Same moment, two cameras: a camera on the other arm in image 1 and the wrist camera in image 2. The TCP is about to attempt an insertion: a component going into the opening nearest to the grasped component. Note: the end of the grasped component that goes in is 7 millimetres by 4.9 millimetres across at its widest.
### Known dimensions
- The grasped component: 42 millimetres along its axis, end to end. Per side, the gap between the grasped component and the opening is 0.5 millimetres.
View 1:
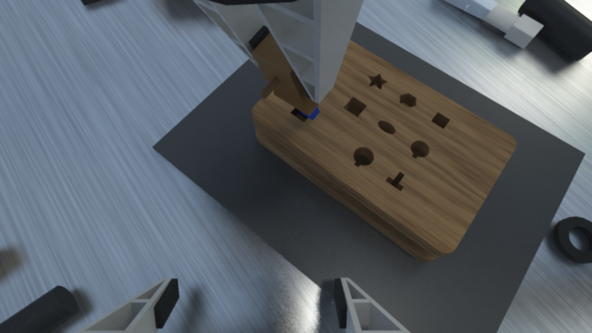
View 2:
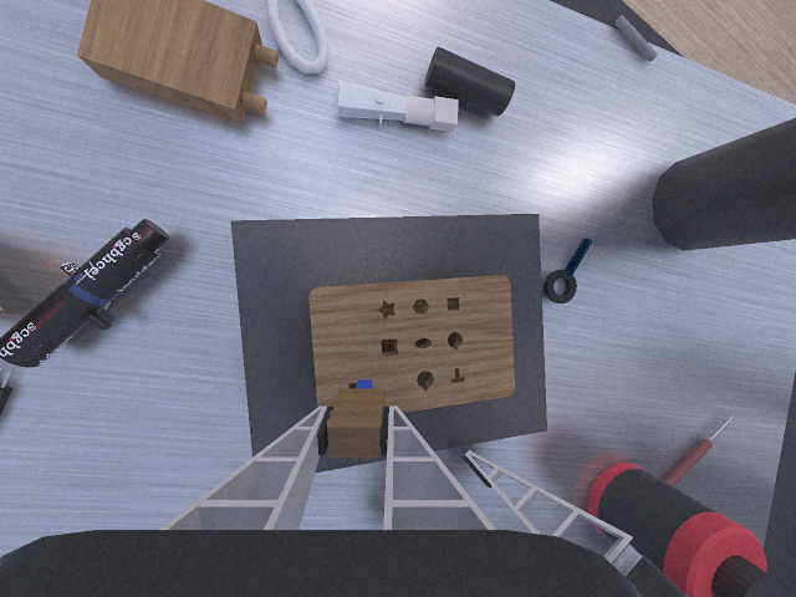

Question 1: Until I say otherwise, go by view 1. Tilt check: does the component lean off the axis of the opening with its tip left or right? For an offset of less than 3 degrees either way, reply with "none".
right
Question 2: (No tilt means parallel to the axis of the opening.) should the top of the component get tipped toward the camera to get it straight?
no
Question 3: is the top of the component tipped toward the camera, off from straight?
yes
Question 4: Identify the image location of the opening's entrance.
[301, 113]
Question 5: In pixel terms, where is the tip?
[310, 113]
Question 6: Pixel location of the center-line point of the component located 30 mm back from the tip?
[291, 70]
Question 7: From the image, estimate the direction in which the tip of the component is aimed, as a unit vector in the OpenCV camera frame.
[0.27, 0.38, 0.88]
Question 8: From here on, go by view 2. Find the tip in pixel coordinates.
[365, 384]
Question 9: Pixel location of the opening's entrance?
[357, 388]
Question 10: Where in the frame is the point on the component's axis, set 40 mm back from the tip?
[354, 439]
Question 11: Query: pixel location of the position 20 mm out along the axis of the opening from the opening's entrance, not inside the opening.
[361, 403]
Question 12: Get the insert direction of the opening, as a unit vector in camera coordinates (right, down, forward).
[-0.21, -0.04, 0.98]
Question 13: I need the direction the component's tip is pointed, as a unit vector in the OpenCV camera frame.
[0.00, -0.24, 0.97]
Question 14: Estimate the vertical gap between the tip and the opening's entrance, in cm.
0.1 cm
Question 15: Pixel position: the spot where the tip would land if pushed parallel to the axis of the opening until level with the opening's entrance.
[364, 383]
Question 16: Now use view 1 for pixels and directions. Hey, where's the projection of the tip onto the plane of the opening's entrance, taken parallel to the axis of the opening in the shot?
[310, 114]
